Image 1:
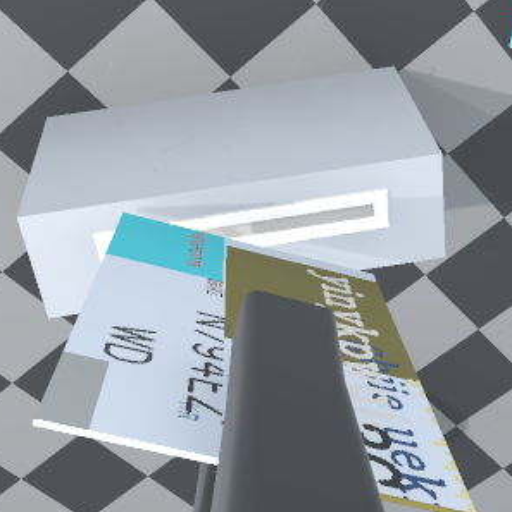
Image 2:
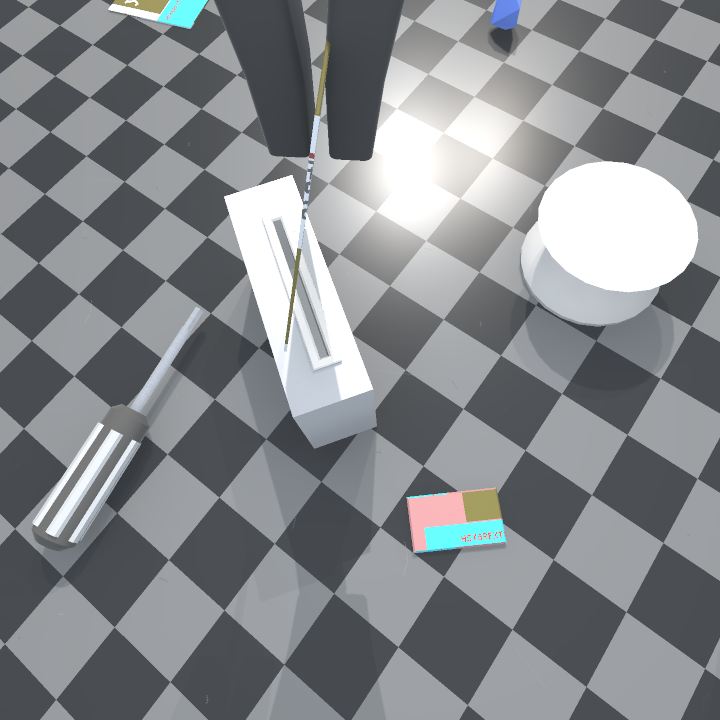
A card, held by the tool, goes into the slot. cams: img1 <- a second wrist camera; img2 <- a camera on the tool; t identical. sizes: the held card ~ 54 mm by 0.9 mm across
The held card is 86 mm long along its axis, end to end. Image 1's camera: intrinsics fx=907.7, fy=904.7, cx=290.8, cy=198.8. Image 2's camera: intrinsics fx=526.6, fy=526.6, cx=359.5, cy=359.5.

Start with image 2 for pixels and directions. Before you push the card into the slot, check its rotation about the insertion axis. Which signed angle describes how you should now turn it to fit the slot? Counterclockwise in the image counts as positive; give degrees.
+23.5°

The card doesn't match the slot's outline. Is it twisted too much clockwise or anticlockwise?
clockwise

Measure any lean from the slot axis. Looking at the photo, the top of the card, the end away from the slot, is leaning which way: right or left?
right

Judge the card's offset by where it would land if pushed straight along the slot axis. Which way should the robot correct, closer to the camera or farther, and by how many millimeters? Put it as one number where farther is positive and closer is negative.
+0.8 mm

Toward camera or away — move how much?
0.8 mm away from the camera.

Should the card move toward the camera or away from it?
away
